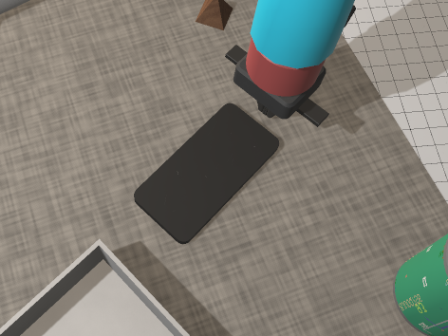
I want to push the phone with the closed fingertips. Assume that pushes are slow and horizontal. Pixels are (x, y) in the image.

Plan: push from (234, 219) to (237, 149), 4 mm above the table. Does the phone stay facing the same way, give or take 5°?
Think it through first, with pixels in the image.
In the image, it goes mostly up.
The center of mass is at (207, 170).
The push's line passes right of the center of mass.
Pushing up, right of the center of mass, turns it counterclockwise.
Answer: No.
